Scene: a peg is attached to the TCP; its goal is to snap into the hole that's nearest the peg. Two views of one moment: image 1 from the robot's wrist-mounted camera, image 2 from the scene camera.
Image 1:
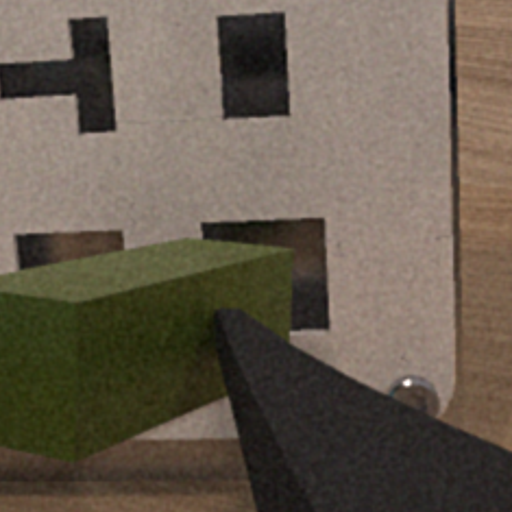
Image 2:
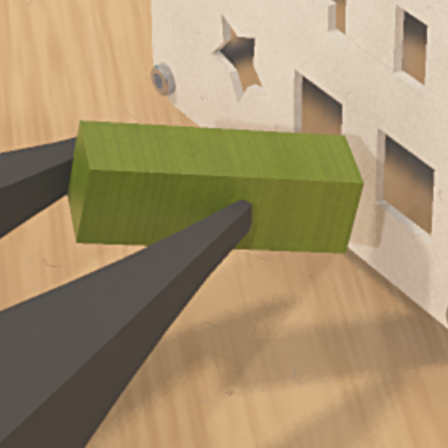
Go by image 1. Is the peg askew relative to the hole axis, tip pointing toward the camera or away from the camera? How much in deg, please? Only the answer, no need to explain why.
Away, 8°
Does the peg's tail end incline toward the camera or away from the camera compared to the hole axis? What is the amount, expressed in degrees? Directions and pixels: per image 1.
Toward, 8°
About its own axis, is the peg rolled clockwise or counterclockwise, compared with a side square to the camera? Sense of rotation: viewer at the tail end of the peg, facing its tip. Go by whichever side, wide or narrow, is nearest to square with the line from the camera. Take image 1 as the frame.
Clockwise
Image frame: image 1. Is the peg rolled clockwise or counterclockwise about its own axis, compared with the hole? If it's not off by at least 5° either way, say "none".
none
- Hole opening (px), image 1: (265, 278)
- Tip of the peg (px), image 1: (236, 302)
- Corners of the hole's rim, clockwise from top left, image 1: (200, 222), (325, 217), (330, 334), (208, 338)
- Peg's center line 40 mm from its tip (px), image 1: (43, 360)
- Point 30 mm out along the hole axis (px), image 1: (260, 371)
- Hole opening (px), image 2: (404, 186)
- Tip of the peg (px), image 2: (345, 194)
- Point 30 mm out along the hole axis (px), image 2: (258, 248)
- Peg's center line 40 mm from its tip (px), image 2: (110, 182)
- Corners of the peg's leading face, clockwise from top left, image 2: (345, 135), (364, 183), (346, 253), (328, 204)
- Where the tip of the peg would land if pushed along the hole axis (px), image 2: (392, 174)
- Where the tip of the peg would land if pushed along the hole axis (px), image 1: (239, 275)
